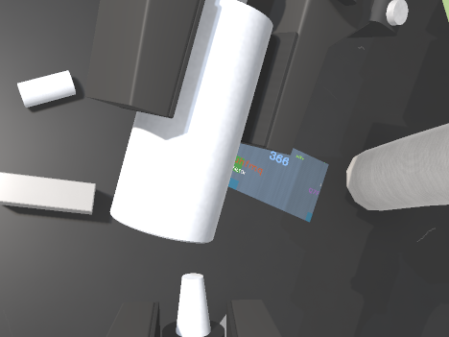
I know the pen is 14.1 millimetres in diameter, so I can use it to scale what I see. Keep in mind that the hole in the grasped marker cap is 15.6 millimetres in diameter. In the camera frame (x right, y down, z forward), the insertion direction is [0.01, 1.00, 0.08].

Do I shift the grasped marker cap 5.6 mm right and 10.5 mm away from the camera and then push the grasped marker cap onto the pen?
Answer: Not yet. Tilt the grasped marker cap's rear end 16.2° left, pivoting on its leading end. Then make that move, and push it straight on.

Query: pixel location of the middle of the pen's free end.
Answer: (192, 276)

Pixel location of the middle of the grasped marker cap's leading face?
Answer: (161, 226)

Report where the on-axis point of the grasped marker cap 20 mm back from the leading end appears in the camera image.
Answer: (192, 115)

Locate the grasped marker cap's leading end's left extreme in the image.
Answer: (110, 212)

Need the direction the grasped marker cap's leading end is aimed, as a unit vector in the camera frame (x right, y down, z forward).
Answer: [-0.27, 0.96, 0.06]

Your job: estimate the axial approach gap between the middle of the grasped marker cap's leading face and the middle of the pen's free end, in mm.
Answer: 12.3 mm

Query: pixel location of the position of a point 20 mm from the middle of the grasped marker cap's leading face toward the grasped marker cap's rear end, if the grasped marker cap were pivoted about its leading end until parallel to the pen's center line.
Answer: (159, 110)

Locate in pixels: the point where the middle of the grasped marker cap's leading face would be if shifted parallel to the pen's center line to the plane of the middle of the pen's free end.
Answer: (163, 294)
